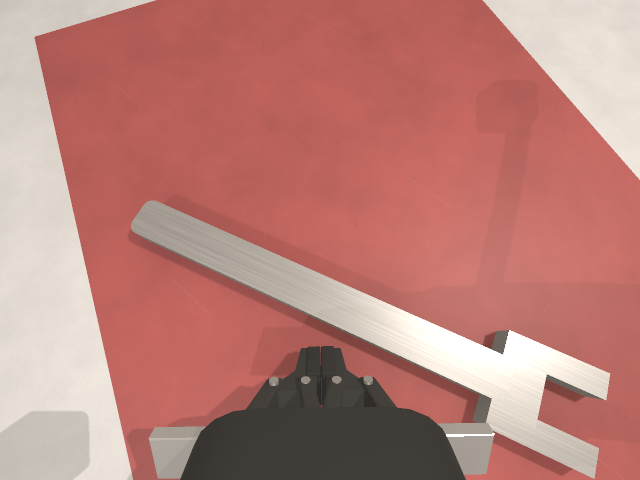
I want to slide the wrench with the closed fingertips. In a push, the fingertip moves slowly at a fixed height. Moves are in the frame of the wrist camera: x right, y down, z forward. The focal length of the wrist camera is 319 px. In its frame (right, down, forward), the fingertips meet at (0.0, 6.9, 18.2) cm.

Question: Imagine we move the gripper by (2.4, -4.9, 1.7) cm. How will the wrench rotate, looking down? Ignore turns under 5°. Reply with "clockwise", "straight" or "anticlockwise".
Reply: clockwise

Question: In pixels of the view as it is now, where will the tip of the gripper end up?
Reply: (359, 271)
